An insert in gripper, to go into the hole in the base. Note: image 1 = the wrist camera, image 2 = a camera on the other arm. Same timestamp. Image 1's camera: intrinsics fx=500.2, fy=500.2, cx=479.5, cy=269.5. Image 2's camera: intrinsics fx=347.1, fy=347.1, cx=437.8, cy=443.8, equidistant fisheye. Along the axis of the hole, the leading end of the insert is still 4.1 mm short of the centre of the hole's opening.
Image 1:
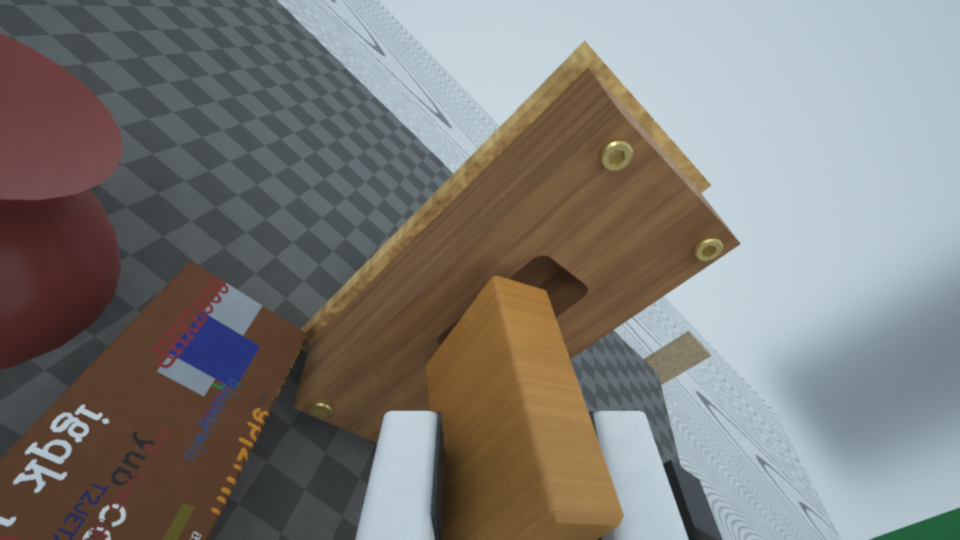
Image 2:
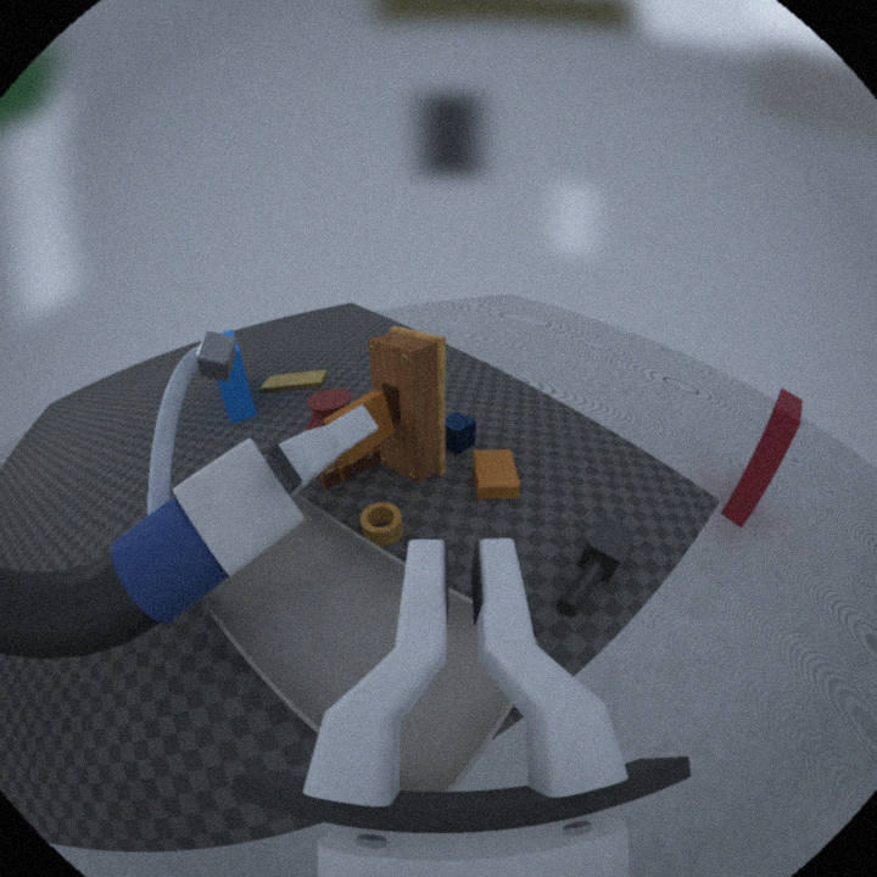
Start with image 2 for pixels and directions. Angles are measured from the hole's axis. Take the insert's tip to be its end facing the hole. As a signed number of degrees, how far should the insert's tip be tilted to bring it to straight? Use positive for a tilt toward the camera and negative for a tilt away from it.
+6°
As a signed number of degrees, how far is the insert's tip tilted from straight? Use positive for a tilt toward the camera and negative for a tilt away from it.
-6°
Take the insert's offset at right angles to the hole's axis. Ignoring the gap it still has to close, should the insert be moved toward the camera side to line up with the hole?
Yes
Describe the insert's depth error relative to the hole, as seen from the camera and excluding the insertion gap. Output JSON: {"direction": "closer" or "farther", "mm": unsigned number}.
{"direction": "farther", "mm": 6.8}
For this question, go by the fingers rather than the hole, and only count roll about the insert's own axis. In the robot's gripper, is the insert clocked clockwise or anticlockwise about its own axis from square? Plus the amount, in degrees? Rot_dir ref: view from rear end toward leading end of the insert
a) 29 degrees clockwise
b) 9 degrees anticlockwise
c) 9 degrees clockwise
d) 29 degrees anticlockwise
a
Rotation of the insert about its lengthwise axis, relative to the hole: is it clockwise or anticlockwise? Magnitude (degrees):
Anticlockwise, 14 degrees
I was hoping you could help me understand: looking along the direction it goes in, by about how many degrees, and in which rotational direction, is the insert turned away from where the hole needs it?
14° counterclockwise
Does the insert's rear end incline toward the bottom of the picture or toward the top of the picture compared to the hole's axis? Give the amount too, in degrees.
Down, 4 degrees
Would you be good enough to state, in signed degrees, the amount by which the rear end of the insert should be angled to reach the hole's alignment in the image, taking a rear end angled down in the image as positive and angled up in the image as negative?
-4°
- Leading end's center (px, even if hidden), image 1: (482, 327)
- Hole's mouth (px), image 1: (509, 316)
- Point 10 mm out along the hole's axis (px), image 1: (514, 348)
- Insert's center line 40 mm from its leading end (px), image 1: (519, 508)
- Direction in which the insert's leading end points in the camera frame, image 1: [-0.15, -0.69, 0.71]
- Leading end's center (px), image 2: (383, 411)
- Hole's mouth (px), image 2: (392, 407)
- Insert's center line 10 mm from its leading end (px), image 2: (374, 417)
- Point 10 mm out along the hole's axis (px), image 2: (382, 412)
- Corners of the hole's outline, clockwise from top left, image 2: (382, 381), (398, 388), (402, 432), (386, 424)
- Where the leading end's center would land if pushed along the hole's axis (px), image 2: (387, 409)
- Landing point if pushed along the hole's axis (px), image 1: (481, 315)
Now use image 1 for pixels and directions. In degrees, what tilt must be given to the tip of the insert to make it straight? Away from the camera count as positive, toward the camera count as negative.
+5°
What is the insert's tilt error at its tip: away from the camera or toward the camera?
The tip is off by 5° toward the camera.
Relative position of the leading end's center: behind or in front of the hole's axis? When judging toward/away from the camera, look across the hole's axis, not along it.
In front
